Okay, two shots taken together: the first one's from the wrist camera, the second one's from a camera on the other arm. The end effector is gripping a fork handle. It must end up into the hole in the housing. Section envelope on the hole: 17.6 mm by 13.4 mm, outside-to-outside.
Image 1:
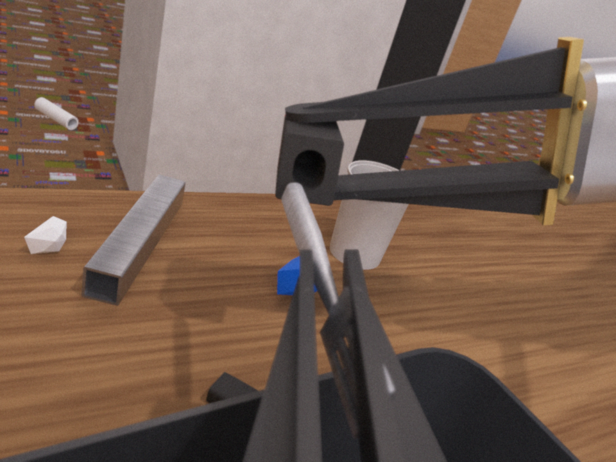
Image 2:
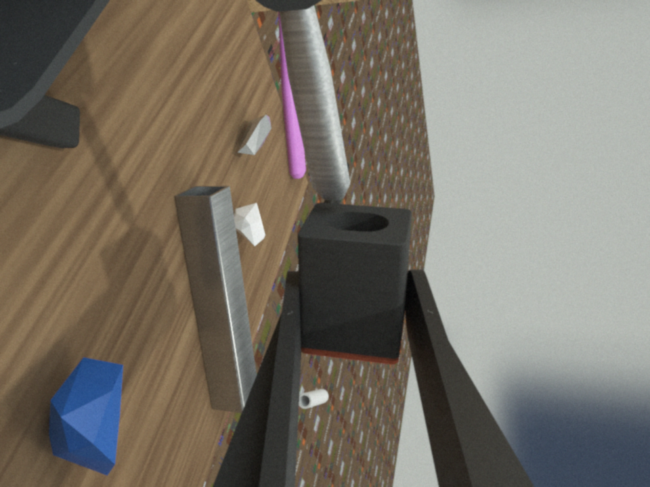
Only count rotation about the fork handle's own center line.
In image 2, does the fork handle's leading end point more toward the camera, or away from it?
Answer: Away
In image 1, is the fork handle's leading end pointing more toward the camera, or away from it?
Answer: Away
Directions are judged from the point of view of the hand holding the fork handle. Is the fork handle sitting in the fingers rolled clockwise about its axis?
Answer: Yes
